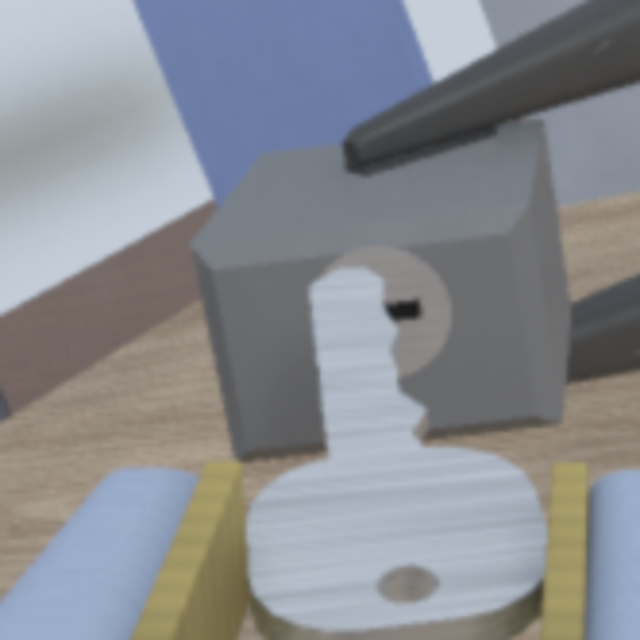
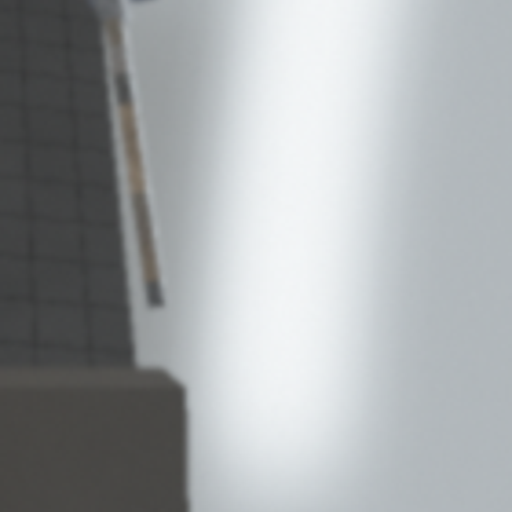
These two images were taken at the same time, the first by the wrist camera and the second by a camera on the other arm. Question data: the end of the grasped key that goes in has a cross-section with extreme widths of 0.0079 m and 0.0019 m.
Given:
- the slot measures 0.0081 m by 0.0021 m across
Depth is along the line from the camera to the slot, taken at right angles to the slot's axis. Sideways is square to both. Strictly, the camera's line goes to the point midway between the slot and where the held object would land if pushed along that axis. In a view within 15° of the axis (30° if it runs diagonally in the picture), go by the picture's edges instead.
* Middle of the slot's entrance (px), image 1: [380, 313]
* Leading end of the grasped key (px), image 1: [351, 277]
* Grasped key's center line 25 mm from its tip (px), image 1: [375, 417]
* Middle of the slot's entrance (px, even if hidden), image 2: [95, 383]
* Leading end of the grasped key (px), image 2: [157, 306]
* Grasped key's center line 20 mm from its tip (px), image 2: [131, 130]
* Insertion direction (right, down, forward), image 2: [0.00, 0.96, -0.27]
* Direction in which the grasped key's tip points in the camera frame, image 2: [0.14, 0.99, -0.06]
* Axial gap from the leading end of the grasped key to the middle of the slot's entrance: 8.6 mm
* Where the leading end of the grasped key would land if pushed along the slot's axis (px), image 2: [158, 384]
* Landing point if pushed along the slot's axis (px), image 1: [365, 247]
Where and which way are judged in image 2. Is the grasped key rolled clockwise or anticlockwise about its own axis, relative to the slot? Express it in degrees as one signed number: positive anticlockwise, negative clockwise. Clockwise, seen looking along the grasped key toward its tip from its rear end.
-8
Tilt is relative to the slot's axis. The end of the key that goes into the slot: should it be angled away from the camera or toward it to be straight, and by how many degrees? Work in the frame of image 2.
Toward the camera, 12°
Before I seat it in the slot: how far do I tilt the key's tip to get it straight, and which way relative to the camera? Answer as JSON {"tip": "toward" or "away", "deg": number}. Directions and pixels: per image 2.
{"tip": "toward", "deg": 12}
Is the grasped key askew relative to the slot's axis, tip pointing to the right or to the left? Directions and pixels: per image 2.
Right
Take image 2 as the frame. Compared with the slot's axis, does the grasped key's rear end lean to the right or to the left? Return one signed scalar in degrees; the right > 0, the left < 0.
-8
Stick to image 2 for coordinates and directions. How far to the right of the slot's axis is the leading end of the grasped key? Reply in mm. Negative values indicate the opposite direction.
+6.9
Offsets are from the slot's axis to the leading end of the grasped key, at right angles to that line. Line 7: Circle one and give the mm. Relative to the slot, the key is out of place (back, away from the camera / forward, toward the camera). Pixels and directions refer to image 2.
Back, away from the camera, 0.6 mm
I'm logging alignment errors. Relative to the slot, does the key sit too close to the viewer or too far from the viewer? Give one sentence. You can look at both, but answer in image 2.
It sits too far from the viewer.
